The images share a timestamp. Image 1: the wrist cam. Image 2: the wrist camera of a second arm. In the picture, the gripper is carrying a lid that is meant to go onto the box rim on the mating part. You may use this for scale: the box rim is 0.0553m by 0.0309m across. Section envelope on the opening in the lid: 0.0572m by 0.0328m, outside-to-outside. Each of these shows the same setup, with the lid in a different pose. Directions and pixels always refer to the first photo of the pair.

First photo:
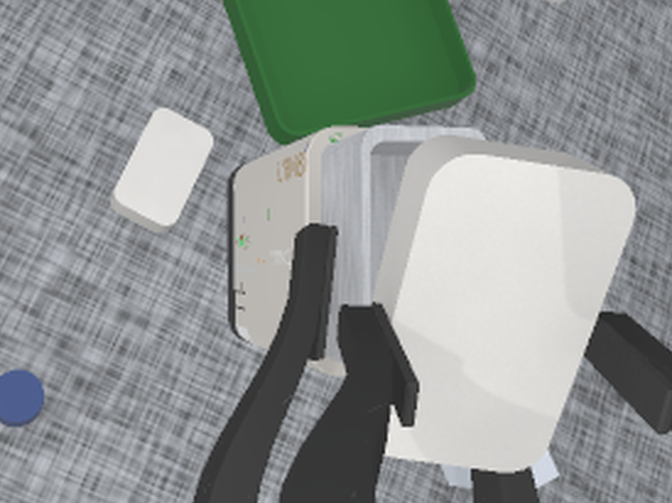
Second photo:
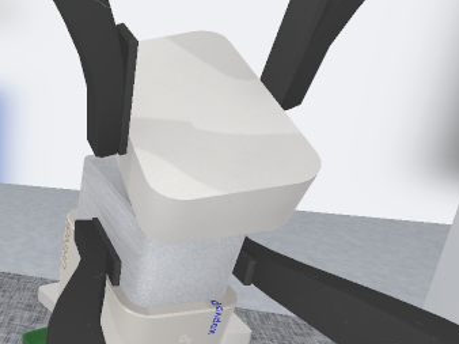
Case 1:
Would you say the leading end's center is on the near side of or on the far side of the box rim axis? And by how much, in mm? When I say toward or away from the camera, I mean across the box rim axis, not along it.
0 mm

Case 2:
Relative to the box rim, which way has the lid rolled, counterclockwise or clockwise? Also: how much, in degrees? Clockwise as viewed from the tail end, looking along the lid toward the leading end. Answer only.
7.3 deg clockwise
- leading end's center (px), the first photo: [464, 291]
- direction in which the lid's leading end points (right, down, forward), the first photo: [0.01, -0.38, 0.92]

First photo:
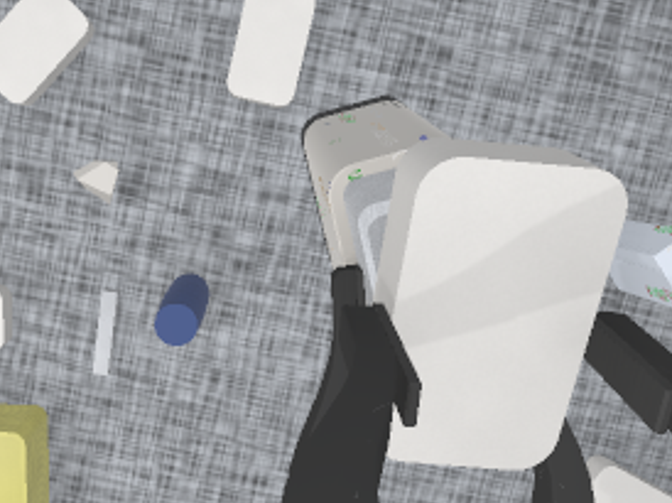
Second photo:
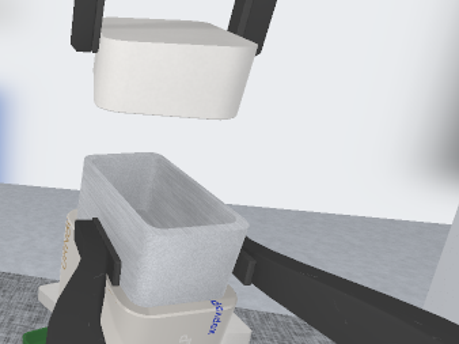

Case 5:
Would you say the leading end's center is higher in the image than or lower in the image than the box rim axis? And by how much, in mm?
13 mm higher

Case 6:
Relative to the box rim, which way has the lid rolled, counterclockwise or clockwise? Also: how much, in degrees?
20.5 deg clockwise
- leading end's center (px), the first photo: [463, 291]
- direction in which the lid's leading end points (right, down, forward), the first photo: [0.01, -0.38, 0.92]
